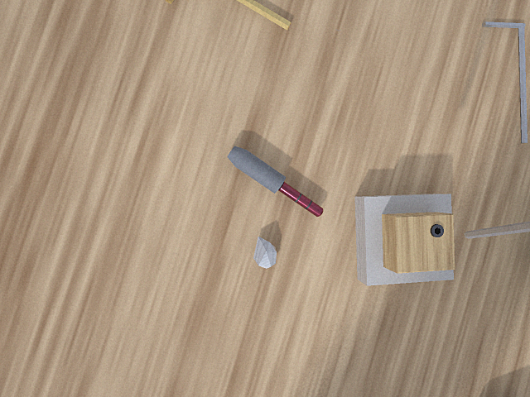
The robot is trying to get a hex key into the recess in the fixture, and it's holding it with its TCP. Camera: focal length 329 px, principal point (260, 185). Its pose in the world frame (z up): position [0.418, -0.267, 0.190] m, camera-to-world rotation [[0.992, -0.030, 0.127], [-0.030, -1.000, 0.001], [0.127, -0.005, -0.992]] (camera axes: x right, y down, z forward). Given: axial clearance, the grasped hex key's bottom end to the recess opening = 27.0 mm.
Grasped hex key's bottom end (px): (467, 235)
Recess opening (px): (437, 230)
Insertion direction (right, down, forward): [-0.13, 0.01, 0.99]
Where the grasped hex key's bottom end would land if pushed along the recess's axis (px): (430, 227)
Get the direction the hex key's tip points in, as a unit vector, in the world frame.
[0.20, -0.22, -0.95]
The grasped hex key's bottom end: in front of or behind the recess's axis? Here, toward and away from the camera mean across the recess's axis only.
In front
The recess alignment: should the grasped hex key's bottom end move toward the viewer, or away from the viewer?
Away
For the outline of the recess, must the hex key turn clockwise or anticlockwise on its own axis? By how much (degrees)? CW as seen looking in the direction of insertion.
Hard to tell from this view: somewhere between 16° clockwise and 24° anticlockwise. A closer look or another angle would help.
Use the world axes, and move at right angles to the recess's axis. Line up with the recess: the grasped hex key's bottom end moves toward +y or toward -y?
-y
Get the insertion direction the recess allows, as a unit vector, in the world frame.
[0.00, 0.00, -1.00]
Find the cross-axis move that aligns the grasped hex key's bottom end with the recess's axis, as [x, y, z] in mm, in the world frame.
[4.4, -1.9, 0.0]
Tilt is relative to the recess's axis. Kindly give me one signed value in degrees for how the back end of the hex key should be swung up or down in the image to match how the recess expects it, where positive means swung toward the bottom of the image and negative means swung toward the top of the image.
+10°
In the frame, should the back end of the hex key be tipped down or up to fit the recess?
down
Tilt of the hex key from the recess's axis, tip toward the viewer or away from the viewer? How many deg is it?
14° away
